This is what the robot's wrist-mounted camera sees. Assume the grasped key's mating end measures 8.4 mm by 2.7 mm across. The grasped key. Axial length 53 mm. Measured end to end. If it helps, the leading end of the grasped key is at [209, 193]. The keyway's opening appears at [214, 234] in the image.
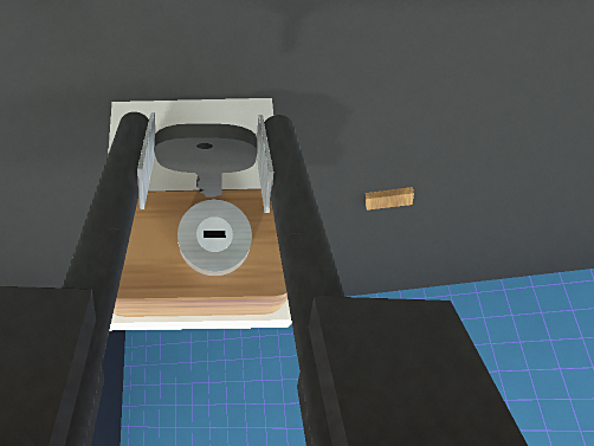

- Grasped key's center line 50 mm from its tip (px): [204, 136]
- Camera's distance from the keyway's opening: 19.8 cm
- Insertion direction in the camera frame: [0.03, 0.46, 0.89]
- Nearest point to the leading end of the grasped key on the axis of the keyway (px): [216, 201]
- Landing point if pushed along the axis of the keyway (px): [208, 226]
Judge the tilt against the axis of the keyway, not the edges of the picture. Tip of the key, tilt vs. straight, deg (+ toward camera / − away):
-7°
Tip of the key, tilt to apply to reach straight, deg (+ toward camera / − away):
7°
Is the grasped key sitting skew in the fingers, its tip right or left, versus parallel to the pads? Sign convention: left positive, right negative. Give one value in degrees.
-2
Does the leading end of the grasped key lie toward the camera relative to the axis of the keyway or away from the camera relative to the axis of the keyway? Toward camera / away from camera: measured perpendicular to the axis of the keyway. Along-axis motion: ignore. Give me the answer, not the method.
Away
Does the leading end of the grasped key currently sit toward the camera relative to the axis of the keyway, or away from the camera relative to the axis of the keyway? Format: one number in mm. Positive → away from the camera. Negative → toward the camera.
3.0
